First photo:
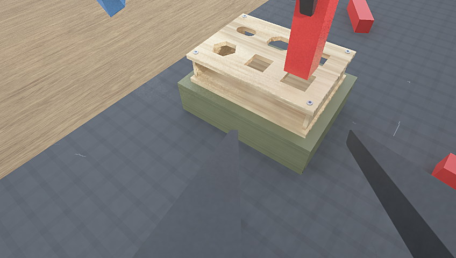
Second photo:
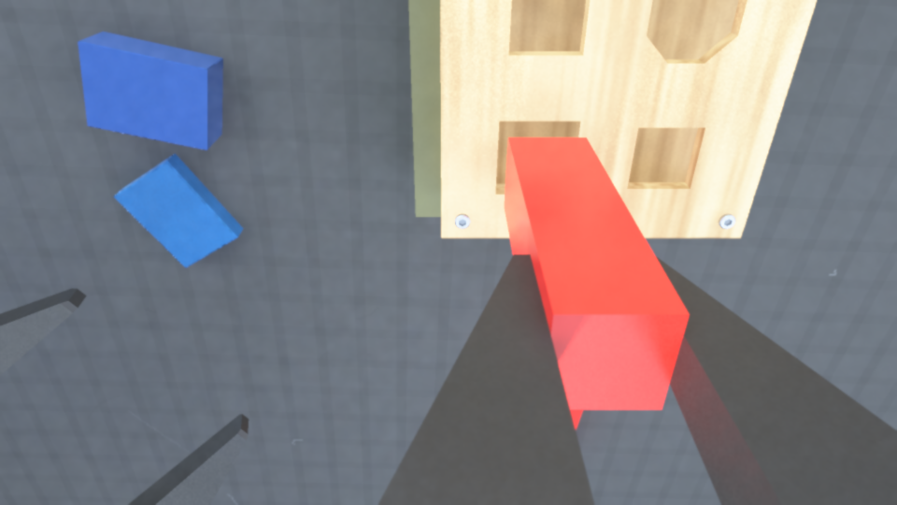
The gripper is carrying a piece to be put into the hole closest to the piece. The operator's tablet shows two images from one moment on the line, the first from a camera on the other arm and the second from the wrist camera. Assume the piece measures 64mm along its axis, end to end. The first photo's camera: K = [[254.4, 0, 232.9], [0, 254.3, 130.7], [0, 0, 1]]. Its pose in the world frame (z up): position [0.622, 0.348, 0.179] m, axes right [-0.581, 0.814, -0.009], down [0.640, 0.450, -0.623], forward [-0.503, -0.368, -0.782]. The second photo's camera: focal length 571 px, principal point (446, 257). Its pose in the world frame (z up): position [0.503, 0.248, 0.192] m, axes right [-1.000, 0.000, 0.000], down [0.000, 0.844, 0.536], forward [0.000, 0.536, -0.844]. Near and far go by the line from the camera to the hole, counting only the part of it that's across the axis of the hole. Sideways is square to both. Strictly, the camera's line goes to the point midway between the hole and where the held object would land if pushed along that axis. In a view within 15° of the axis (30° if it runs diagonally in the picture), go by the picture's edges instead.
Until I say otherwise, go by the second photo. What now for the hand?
It's lined up and straight, so push it straight in.
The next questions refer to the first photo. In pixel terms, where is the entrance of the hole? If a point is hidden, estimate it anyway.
(298, 79)
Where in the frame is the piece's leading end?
(300, 68)
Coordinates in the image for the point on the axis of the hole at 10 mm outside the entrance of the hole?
(301, 67)
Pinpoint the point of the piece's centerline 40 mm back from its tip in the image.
(315, 10)
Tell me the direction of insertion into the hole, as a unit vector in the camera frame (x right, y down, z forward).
[0.01, 0.62, 0.78]
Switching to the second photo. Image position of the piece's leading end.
(543, 173)
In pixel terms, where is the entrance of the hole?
(536, 159)
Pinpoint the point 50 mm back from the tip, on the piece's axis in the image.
(589, 303)
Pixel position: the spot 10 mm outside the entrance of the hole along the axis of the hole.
(542, 176)
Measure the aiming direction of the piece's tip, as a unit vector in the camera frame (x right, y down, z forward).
[0.00, -0.54, 0.84]
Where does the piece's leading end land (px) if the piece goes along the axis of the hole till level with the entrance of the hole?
(538, 158)
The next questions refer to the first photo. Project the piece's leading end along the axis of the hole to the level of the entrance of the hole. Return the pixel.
(298, 78)
